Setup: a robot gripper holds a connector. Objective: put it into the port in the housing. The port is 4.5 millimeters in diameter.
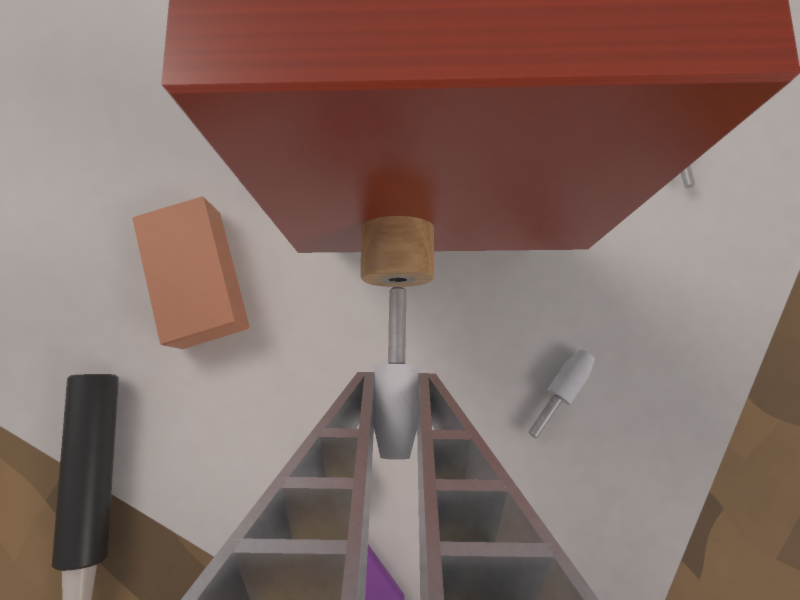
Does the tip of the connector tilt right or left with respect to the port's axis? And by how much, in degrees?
1° right
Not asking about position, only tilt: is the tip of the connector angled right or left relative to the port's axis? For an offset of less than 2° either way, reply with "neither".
neither
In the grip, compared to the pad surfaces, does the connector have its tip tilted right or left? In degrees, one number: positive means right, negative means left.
0
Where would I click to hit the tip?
[398, 288]
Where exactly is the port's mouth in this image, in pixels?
[397, 279]
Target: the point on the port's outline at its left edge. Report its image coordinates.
[387, 279]
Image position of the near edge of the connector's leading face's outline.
[398, 286]
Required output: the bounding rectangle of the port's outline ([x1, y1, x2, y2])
[388, 277, 407, 281]
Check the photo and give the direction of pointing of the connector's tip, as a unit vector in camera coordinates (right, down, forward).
[0.02, -0.98, 0.20]
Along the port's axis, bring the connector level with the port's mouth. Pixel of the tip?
[397, 280]
